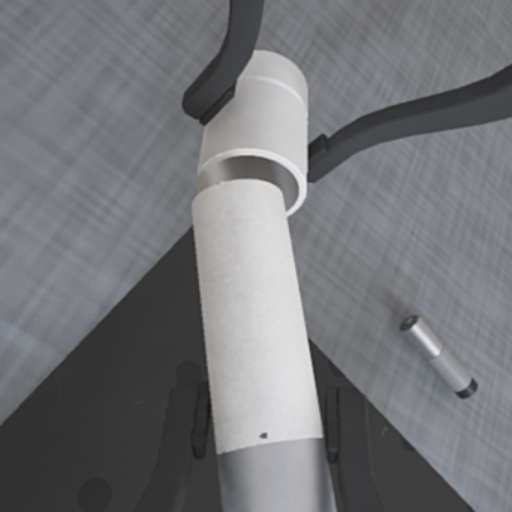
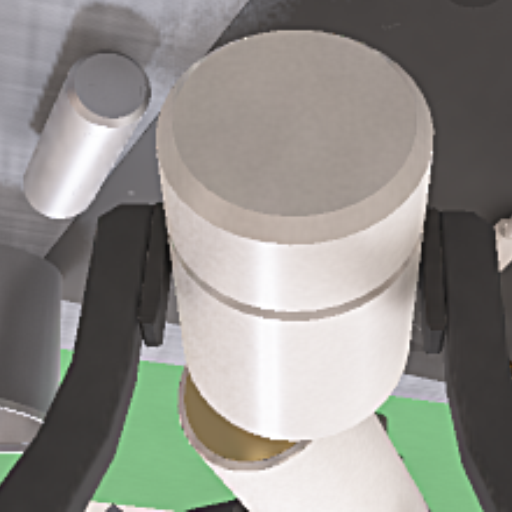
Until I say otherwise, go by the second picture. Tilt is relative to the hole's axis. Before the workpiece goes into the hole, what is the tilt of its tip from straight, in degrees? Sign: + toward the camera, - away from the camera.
+3°
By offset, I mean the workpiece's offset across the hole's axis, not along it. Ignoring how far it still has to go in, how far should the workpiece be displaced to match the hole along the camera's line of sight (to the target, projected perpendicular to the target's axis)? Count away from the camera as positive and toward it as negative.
+2 mm
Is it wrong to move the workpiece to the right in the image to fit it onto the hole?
No
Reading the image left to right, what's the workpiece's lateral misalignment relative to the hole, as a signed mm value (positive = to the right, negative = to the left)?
-5 mm
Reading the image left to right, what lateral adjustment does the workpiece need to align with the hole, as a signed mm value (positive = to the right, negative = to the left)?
+5 mm
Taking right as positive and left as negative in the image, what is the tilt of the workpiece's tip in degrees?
-16°
